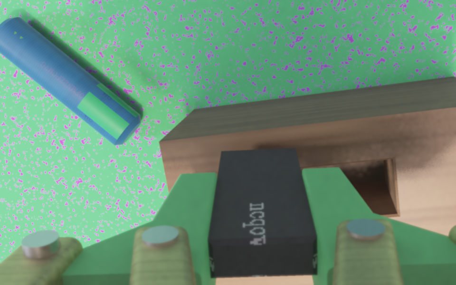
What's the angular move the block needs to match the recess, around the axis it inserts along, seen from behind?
6 degrees counterclockwise

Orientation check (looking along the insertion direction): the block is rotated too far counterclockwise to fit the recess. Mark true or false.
False

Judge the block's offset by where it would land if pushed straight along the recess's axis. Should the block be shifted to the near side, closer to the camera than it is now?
No

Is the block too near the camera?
Yes

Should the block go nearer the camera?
No

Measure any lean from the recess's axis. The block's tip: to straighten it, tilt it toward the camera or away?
Away, by 3°.

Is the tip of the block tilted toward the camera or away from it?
toward

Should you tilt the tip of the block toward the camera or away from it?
away

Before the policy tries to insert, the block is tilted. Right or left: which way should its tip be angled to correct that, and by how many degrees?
Right, 7 degrees

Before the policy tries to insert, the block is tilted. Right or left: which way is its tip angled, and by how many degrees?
Left, 7 degrees

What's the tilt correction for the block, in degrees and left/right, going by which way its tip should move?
7° right

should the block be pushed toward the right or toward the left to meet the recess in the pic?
toward the right

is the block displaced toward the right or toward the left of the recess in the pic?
toward the left
